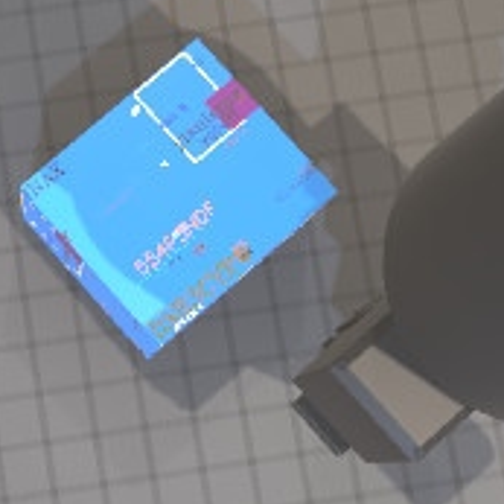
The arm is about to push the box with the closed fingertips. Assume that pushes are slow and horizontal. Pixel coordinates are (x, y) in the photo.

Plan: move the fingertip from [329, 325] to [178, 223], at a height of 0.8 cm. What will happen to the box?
It slides along with almost no turn.
